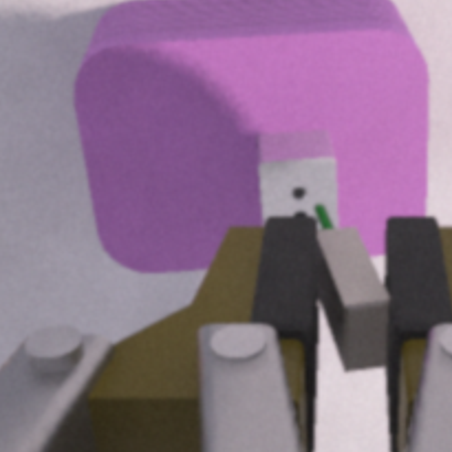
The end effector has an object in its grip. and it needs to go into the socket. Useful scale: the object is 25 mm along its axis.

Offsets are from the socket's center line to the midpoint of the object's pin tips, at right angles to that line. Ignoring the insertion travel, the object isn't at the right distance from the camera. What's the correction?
Move it farther from the camera.
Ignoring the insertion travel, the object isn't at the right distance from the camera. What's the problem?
It's too close to the camera.
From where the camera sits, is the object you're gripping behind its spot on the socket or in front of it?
In front
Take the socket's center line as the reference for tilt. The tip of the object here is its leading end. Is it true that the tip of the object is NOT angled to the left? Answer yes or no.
no
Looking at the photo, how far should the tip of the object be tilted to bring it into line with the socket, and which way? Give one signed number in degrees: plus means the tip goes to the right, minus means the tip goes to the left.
6°
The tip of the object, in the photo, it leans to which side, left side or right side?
left
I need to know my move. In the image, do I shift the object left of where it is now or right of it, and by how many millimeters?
Left of it, 2.2 mm
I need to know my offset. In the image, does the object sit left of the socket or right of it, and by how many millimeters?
Right of it, 2.2 mm
